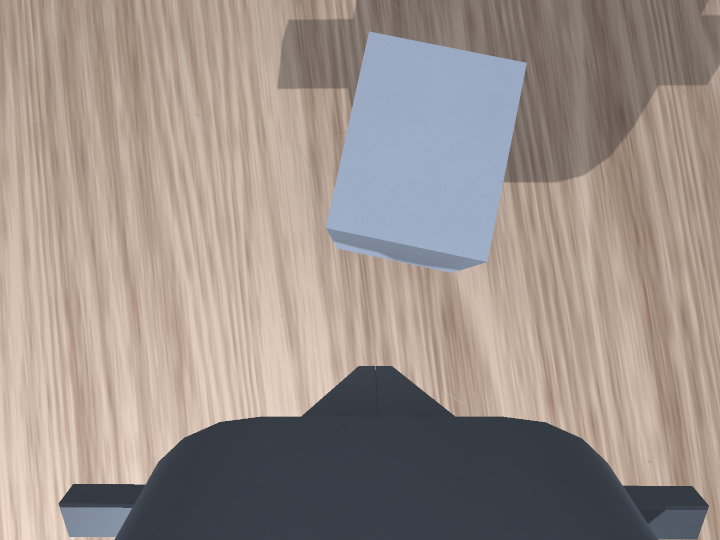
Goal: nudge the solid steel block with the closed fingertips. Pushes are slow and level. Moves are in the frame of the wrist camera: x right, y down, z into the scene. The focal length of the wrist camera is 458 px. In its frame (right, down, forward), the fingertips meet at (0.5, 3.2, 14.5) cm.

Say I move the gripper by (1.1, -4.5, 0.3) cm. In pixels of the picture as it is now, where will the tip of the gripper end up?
(407, 229)

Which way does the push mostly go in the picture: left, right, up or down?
up

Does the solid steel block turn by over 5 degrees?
No.

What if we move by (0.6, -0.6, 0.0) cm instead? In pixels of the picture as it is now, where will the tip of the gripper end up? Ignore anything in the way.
(394, 354)

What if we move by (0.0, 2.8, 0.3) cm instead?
(374, 456)

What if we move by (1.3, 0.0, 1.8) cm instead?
(410, 361)

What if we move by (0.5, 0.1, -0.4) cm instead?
(392, 378)
